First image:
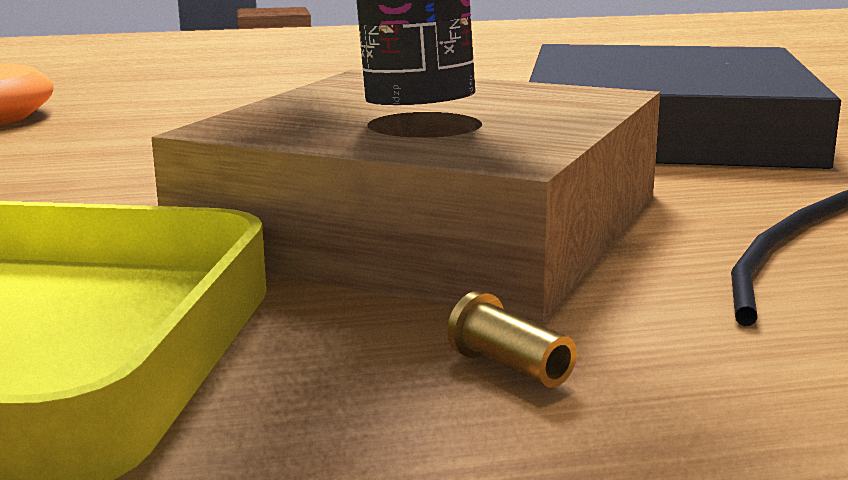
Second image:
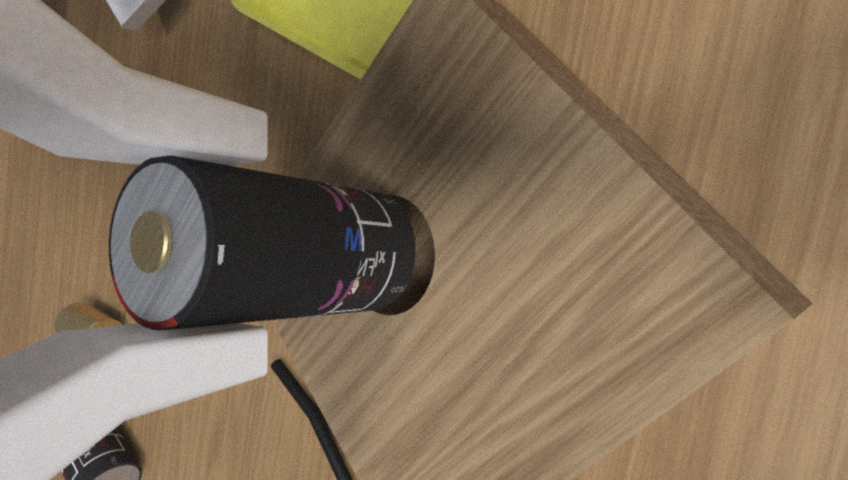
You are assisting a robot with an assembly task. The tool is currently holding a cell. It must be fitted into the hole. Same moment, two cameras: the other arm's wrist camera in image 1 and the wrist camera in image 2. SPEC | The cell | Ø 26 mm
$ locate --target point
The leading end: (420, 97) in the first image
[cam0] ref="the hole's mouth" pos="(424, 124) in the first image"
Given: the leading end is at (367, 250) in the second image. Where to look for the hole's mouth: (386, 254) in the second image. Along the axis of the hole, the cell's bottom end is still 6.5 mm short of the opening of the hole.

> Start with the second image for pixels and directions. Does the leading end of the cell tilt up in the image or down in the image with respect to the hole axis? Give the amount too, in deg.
down, 2°
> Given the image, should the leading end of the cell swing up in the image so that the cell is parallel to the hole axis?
yes
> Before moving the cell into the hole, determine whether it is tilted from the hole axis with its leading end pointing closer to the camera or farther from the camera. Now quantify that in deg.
farther, 5°
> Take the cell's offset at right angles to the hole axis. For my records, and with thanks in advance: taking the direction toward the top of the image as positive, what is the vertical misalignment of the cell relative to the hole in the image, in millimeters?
+0.9 mm
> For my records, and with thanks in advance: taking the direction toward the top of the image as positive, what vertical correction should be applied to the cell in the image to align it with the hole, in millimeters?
-0.9 mm
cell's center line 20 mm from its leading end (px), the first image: (413, 10)
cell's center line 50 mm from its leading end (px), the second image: (154, 242)
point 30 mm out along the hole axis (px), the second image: (280, 257)
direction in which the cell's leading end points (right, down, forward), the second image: [0.54, 0.04, 0.84]
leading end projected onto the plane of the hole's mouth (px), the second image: (387, 250)
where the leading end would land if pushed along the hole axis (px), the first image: (420, 124)
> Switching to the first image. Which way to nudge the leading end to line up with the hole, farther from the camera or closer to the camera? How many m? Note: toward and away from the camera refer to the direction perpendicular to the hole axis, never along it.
farther, 0.0002 m
